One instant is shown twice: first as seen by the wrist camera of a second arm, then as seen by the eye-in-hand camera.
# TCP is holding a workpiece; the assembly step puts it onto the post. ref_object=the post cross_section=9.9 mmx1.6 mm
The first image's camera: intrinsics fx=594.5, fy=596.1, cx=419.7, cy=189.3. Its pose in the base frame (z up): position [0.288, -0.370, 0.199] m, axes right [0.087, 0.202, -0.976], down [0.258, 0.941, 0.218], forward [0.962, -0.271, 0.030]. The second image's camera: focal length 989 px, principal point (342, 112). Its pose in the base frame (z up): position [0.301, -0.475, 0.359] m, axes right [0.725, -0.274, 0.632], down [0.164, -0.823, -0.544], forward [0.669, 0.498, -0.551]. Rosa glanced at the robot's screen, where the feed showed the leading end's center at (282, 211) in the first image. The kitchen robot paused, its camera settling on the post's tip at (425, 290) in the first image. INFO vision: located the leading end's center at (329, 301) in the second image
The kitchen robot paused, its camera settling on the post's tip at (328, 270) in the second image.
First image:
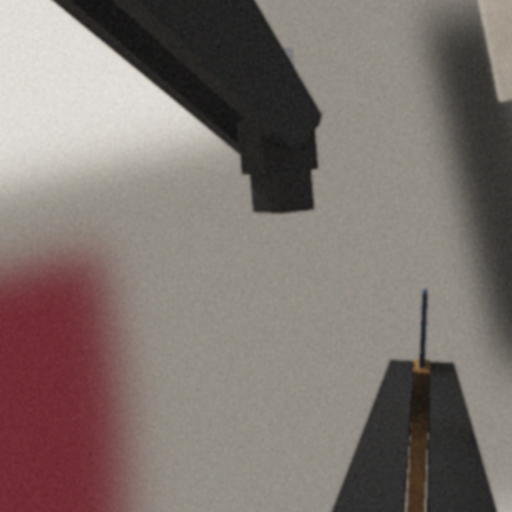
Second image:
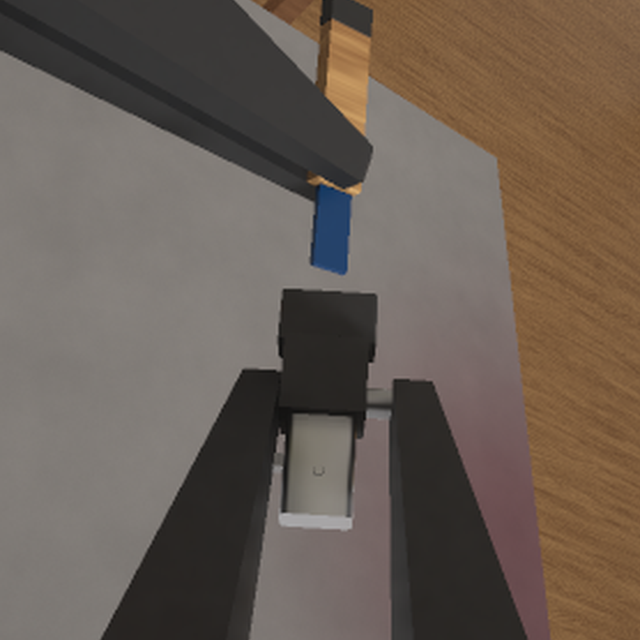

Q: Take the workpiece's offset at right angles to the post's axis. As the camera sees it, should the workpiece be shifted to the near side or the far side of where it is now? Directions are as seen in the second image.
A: the far side

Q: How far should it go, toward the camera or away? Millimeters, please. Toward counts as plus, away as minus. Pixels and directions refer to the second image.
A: -44.0 mm
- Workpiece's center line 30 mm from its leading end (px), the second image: (319, 466)
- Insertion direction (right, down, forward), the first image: [-0.04, 1.00, -0.04]
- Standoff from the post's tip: 21.2 mm

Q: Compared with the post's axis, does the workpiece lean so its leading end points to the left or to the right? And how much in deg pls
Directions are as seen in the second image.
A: 0°
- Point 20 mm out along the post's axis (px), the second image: (322, 355)

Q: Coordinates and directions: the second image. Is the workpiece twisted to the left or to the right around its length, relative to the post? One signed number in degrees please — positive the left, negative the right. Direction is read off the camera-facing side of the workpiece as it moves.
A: 37
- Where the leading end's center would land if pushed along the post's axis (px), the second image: (337, 196)

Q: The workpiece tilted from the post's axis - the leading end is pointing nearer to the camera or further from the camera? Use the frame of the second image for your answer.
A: Further

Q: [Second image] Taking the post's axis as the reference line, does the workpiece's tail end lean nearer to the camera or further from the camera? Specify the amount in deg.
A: Nearer, 8°
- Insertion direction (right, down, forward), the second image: [0.06, -0.88, 0.47]
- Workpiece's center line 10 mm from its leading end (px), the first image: (279, 170)
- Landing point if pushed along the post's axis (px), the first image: (278, 297)
